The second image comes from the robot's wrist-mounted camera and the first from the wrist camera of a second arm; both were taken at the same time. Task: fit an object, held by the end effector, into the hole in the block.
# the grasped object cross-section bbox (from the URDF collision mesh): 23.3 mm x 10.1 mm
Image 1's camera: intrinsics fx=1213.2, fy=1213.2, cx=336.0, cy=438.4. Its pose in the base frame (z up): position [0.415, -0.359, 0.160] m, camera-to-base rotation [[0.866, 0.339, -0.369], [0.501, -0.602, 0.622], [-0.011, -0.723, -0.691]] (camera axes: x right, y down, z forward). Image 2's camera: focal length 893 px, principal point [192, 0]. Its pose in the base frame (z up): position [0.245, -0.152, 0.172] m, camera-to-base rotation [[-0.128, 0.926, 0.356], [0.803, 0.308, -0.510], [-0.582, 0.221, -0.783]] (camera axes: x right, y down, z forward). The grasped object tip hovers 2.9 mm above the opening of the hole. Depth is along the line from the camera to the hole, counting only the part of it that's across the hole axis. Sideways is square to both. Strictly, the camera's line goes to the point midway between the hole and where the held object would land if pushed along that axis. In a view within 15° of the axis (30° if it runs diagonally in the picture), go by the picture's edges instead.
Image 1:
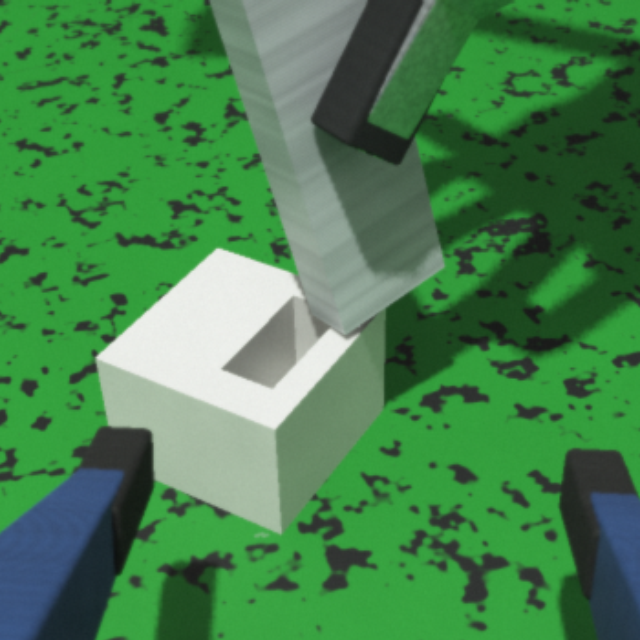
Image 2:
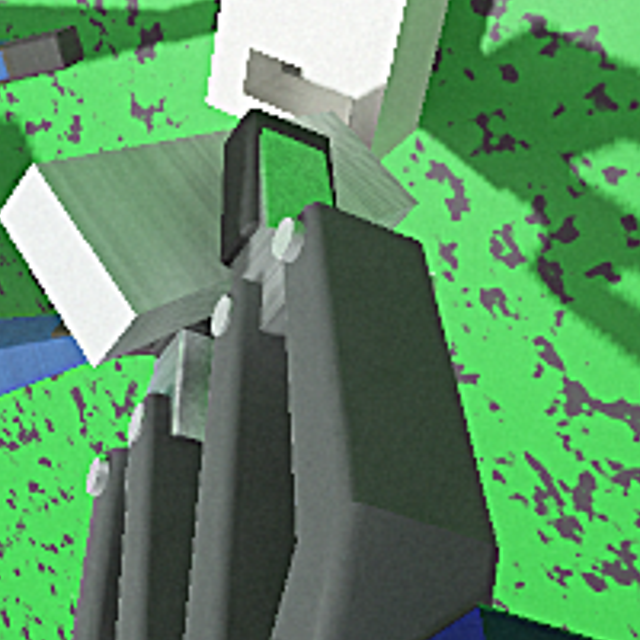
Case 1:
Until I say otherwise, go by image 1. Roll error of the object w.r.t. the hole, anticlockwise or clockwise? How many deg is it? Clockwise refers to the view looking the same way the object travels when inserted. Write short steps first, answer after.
Across its tip, its midline runs from [328, 324] to [427, 257]
Matched to the hole, that would run from [347, 331] to [408, 252]
So it's rolled about 22° clockwise
Final answer: 22 degrees clockwise
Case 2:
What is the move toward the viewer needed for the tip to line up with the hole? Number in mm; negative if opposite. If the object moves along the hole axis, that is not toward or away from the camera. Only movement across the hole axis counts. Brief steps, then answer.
Image 1: tip at [378, 290], hole at [283, 340]
Image 2: tip at [358, 173], hole at [295, 91]
Let g be the gap along the axis, d the offset away from image 1's camera, and s the offset to the right in image 1
s ≈ 17.0 mm
In image 1 it looks 8.1 mm out along the axis: 0.78 g + 0.63 d - 0.03 s = 8.1
In image 2 it looks -1.9 mm out along the axis: 0.58 g - 0.78 d + 0.25 s = -1.9
Solving: g = 2.9 mm, d = 10.1 mm
Final answer: 10.1
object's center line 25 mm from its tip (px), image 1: [345, 171]
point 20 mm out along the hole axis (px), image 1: [278, 245]
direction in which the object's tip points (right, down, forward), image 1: [0.24, 0.71, 0.66]
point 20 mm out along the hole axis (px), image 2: [241, 124]
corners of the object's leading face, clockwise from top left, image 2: [333, 110], [418, 202], [385, 238], [303, 146]
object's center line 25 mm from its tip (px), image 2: [287, 194]
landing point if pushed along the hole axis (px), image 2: [365, 167]
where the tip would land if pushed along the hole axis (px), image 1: [378, 303]
